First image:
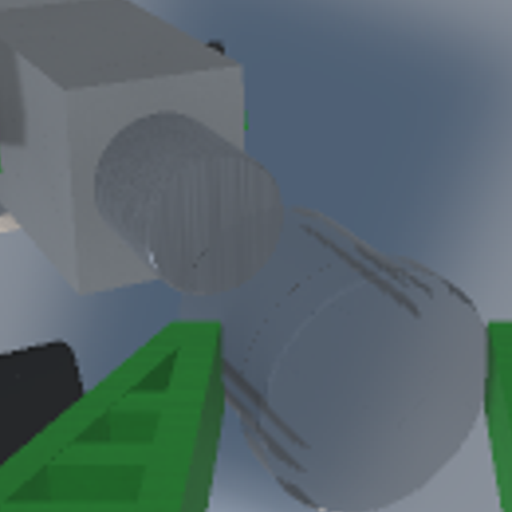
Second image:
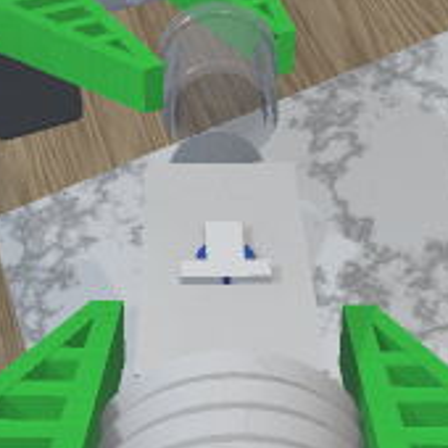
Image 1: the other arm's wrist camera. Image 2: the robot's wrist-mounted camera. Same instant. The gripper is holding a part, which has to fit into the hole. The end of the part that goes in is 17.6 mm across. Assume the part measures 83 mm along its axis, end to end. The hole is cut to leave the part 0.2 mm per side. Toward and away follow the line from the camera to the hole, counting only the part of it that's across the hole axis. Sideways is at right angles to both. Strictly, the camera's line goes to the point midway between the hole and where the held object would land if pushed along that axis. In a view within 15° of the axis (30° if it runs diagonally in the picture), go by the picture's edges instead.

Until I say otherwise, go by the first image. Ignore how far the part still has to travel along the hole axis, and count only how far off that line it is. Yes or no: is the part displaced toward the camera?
Yes
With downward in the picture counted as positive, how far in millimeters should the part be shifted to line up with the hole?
+2.4 mm
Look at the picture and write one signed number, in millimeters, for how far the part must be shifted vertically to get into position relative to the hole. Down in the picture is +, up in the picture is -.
+2.4 mm
